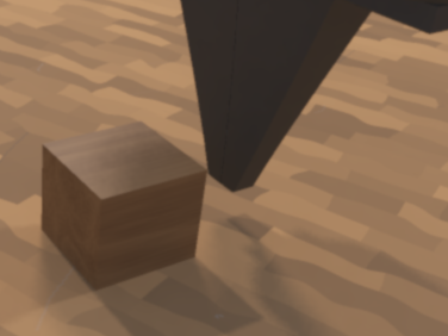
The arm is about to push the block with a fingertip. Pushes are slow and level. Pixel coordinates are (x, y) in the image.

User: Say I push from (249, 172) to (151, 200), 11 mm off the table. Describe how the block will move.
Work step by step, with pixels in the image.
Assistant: In the image, it goes mostly left.
The center of mass is at (119, 201). Projected to the push's height, it's at (119, 209).
The push's line passes through the center of mass.
Pushing left, through the center of mass, slides it with almost no turn.
Answer: It slides along with almost no turn.
